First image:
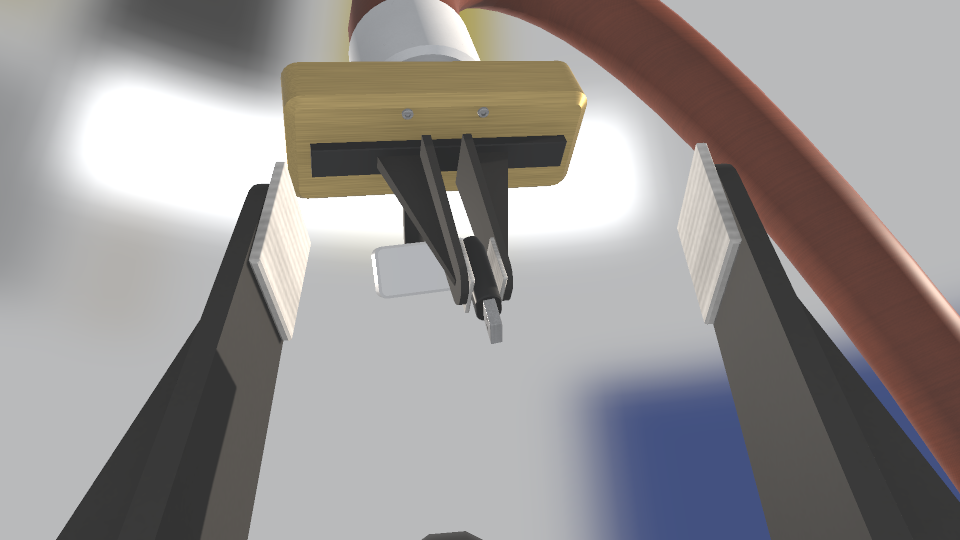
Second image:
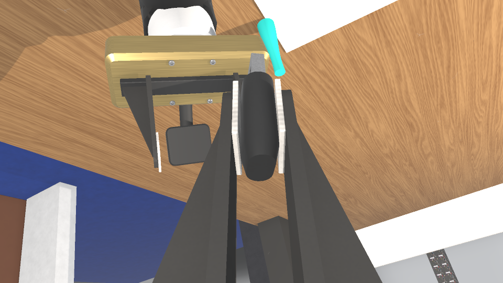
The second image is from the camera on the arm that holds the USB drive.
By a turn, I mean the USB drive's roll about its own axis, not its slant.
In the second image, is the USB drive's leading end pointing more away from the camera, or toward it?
away

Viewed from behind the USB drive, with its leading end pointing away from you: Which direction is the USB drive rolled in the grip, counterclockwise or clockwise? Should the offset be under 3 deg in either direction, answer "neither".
clockwise

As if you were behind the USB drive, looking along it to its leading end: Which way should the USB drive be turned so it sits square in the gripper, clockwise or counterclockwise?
counterclockwise

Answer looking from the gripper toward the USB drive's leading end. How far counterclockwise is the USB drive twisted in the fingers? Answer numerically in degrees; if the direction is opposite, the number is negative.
-10
